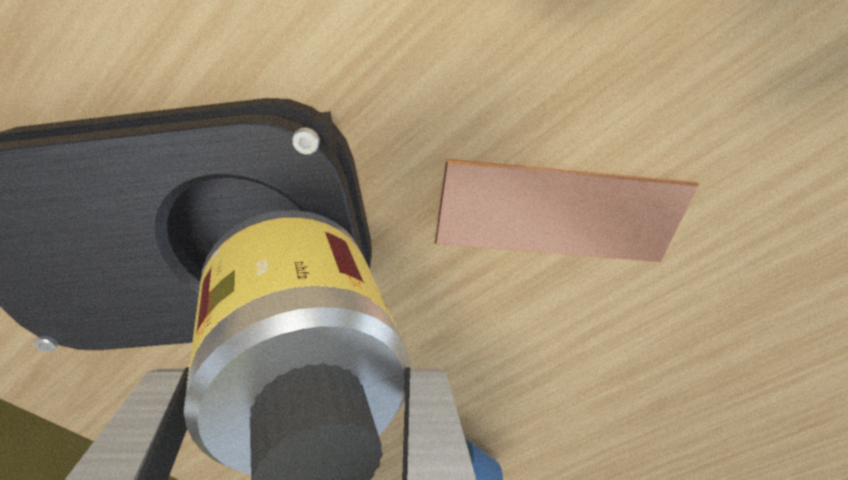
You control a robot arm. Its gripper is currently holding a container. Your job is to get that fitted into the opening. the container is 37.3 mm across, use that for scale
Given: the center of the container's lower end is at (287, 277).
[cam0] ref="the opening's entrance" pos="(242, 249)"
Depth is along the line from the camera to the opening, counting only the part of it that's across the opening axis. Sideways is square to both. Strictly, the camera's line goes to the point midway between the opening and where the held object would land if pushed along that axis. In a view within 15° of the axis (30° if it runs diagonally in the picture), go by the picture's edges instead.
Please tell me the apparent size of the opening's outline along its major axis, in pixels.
160 px
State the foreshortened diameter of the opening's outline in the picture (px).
117 px
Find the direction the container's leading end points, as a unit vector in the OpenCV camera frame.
[-0.34, -0.45, 0.82]
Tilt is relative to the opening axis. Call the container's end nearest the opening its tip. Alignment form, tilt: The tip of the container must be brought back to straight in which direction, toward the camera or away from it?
The tip must be brought back 14.6° toward the camera.
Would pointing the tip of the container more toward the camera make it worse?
No
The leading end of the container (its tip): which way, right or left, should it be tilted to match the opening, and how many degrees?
Right, 14.7°
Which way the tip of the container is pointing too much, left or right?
It points too much to the left.
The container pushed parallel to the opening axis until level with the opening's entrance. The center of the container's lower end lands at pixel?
(296, 255)
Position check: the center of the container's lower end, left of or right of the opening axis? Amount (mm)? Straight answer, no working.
right, 12.6 mm
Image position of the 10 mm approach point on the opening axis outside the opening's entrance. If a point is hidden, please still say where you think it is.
(228, 273)
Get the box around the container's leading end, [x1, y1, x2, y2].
[211, 215, 354, 332]
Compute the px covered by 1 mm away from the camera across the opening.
3.0
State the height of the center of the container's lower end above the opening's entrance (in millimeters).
9.1 mm
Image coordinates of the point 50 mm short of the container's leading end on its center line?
(316, 449)
